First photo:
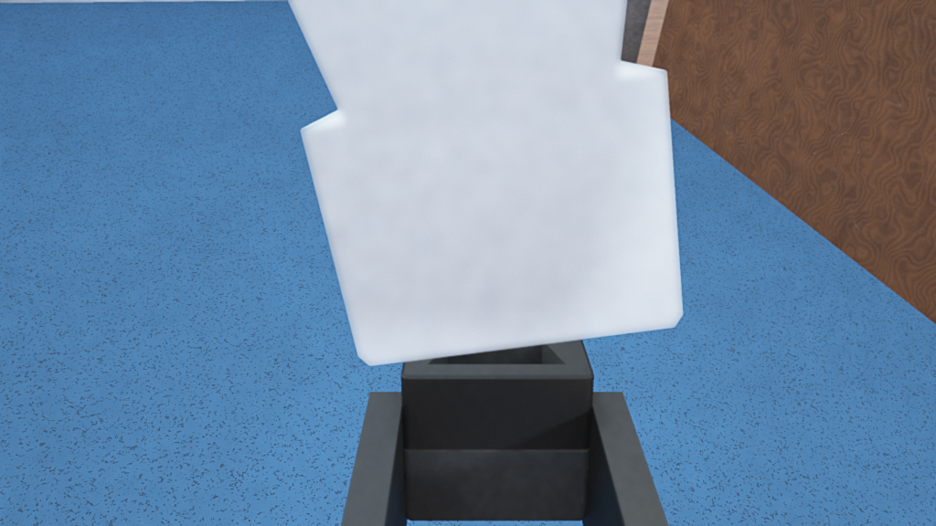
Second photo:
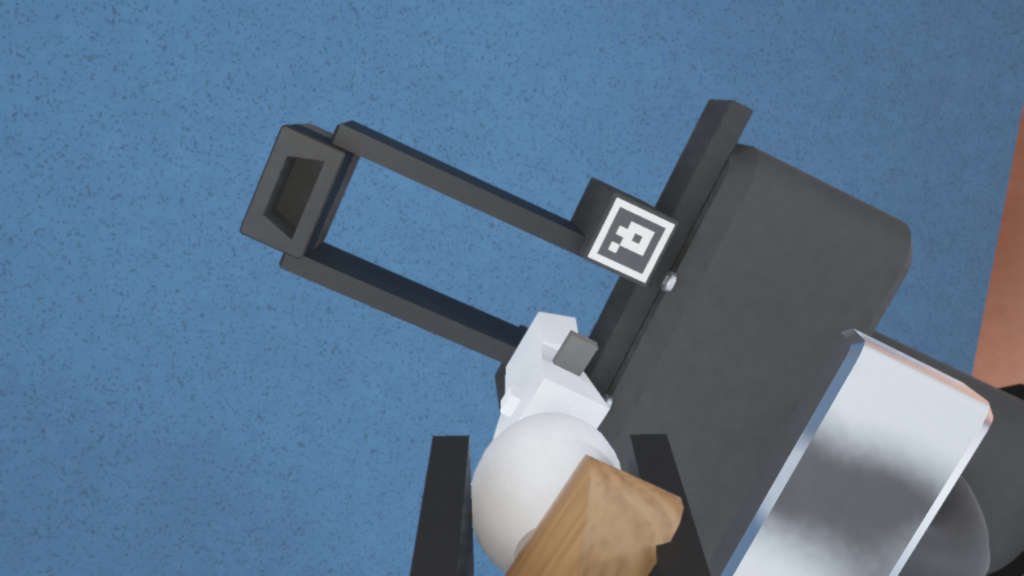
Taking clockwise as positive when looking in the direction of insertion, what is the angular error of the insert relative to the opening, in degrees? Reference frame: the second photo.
2.7°

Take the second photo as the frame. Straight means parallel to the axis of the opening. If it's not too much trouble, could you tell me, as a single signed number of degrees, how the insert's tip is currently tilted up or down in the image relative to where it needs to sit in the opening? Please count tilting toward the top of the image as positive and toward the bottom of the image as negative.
+10.2°

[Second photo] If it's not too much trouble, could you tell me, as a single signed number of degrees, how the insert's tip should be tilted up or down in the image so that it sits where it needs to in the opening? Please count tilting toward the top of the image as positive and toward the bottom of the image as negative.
-10.2°

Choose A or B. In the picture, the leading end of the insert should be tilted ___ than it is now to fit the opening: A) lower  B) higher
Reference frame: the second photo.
A

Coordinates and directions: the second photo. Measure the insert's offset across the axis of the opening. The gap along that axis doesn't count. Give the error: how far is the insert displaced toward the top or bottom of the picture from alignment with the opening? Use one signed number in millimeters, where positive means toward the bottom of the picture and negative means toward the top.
+26.6 mm

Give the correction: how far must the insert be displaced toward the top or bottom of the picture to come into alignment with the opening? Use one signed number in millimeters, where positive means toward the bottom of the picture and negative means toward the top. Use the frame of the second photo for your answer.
-26.6 mm

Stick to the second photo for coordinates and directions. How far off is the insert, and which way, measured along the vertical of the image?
26.6 mm toward the bottom

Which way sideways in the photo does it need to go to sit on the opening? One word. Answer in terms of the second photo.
left

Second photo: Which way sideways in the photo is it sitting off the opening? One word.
right

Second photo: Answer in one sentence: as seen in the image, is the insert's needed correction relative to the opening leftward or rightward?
Its needed correction is leftward.
